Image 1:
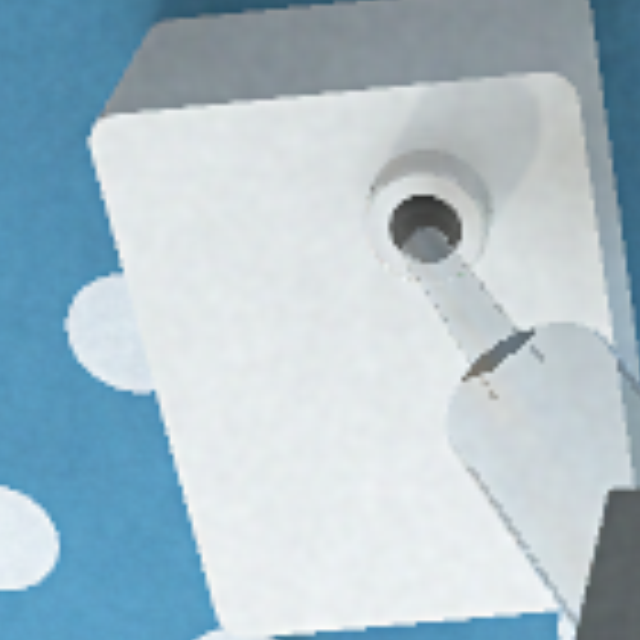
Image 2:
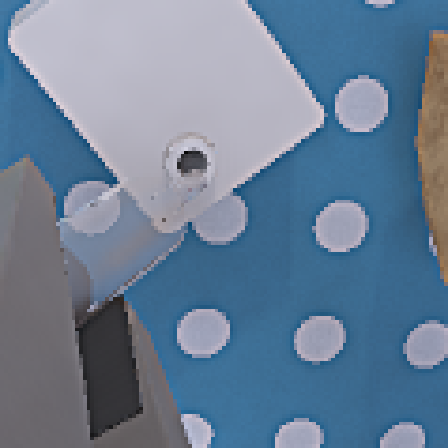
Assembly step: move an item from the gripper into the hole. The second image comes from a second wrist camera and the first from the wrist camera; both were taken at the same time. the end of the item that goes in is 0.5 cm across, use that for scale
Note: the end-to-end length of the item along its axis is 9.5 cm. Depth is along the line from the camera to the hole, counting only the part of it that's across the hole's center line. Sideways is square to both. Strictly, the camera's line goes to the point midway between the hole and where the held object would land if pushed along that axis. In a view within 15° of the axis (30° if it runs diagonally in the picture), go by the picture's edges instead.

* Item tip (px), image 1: (423, 247)
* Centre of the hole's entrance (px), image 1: (425, 229)
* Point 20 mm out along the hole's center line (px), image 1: (400, 332)
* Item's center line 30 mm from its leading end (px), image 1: (587, 475)
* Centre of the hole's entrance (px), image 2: (192, 164)
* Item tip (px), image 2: (197, 180)
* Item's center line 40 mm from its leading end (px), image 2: (92, 255)
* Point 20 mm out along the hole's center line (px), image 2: (207, 196)
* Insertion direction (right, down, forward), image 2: [0.00, -0.39, 0.92]
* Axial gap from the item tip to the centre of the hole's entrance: 6.4 mm
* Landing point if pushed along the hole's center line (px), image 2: (193, 170)
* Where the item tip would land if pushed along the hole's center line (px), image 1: (430, 216)
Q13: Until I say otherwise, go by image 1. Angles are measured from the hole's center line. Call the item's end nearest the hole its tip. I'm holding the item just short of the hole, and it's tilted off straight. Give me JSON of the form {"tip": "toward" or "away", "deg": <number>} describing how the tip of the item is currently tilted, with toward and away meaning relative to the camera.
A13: {"tip": "toward", "deg": 7}
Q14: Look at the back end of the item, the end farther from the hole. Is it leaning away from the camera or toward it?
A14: Away
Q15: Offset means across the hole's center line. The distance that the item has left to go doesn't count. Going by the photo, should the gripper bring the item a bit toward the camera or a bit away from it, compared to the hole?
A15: A bit away from the camera, 1.2 mm.
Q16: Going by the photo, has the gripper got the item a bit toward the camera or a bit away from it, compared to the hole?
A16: A bit toward the camera, 1.2 mm.
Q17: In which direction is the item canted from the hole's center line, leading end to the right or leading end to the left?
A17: Left
